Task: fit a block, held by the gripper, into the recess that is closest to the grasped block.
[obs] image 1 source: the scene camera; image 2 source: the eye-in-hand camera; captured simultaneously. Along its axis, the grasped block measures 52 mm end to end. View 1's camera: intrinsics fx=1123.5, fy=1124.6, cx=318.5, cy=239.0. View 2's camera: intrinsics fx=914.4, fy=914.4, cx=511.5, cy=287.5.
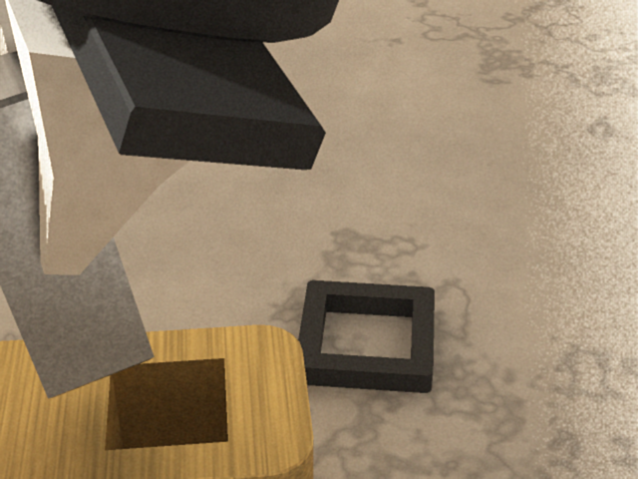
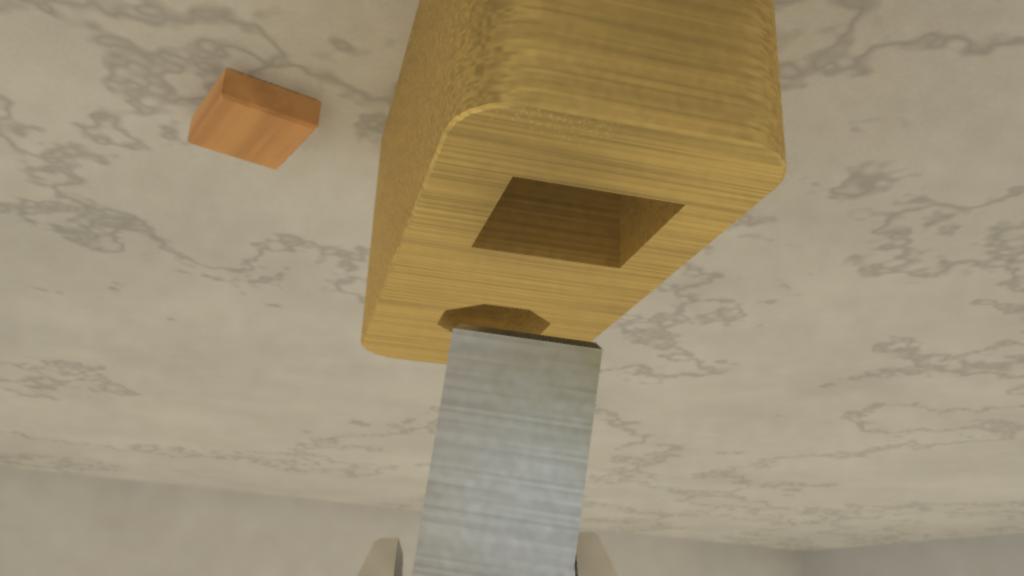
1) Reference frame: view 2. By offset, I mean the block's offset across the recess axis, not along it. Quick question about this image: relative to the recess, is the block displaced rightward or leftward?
It's displaced leftward.
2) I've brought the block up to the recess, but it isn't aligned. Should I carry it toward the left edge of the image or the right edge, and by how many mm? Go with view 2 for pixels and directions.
The right edge, 5.0 mm
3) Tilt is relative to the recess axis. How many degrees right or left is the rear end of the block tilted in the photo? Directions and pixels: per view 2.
7° left.
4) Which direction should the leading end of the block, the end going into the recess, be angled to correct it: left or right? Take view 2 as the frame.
left
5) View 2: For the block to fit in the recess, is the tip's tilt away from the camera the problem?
No
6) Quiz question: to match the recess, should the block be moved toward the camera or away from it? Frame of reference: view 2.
Toward it
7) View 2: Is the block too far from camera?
Yes
